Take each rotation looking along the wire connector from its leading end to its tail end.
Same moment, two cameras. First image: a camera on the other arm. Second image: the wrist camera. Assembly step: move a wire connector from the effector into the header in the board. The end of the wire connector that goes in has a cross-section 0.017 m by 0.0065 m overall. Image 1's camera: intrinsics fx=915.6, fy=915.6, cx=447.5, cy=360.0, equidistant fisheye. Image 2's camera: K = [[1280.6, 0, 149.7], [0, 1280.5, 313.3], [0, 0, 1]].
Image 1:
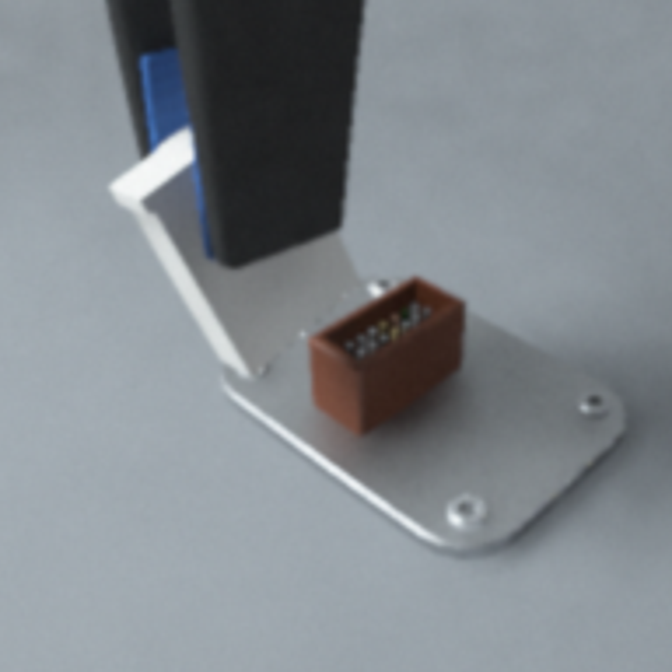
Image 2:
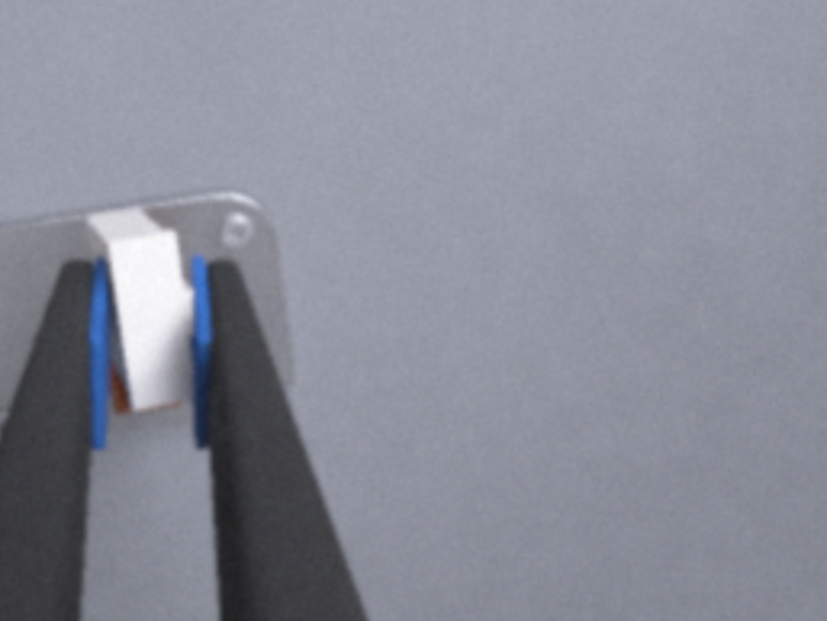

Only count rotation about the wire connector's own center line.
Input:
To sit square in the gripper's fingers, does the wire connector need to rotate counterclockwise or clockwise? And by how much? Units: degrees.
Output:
8° counterclockwise
